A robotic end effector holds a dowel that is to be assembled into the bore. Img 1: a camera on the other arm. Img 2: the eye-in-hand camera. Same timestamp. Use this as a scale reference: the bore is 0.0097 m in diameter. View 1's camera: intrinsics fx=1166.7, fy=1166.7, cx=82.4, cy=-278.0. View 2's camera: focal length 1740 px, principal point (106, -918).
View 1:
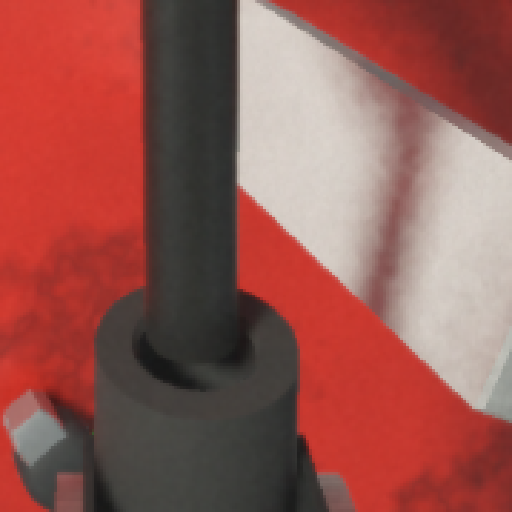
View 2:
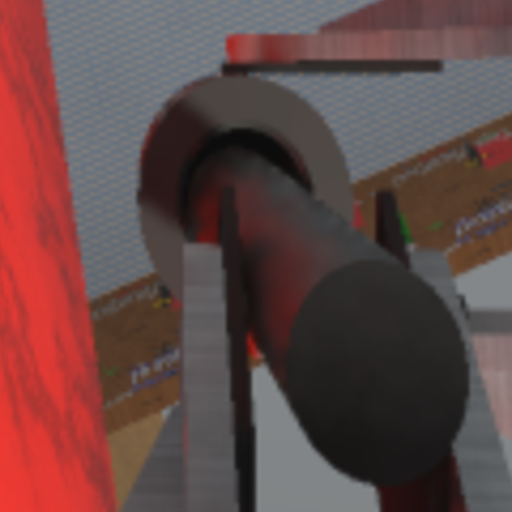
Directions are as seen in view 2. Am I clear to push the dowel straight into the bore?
No. Tilt the dowel's back end 2° left, pivoting on its tip. Shift the dowel 0.7 mm right. Then slide it straight in.
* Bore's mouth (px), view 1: (196, 343)
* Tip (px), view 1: (191, 330)
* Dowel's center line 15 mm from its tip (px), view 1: (190, 167)
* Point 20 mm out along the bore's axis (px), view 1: (200, 118)
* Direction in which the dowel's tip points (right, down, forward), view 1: [0.02, 0.98, 0.20]
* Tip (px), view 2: (236, 205)
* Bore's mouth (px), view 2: (245, 199)
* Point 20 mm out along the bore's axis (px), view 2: (260, 219)
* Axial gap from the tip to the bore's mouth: 0.7 mm
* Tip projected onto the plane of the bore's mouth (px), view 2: (236, 205)
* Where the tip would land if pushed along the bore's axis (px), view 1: (191, 337)
